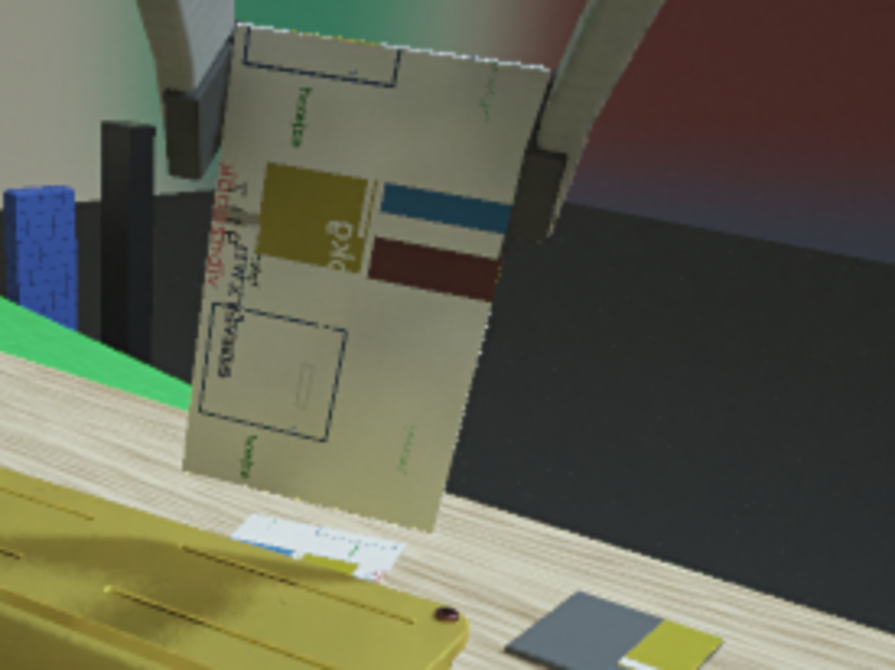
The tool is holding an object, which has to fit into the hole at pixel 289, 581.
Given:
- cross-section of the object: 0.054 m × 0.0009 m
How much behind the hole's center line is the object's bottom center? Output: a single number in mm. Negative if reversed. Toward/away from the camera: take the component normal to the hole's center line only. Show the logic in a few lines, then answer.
Bottom at [303, 501], hole at [289, 581]
Gap along the axis ≈ 13.4 mm
Pushed straight in, it lands at [298, 559]
Its miss has a component of 22.7 px away from the viewer
Scale that way ≈ 2.1 px/mm
Offset = 22.7 / 2.1 = 10.8 mm
Answer: 10.8
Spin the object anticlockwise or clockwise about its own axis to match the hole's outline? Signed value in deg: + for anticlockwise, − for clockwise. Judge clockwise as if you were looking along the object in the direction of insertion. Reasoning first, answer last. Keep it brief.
Across its bottom, its midline runs from [188, 472] to [426, 531]
Matched to the hole, that would run from [202, 461] to [415, 544]
So it's rolled about 15° anticlockwise
Answer: -15
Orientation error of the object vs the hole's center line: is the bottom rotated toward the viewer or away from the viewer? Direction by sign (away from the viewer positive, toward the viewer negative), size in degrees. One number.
3
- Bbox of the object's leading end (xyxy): [187, 471, 426, 532]
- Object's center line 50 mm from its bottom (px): [348, 259]
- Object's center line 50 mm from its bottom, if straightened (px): [325, 254]
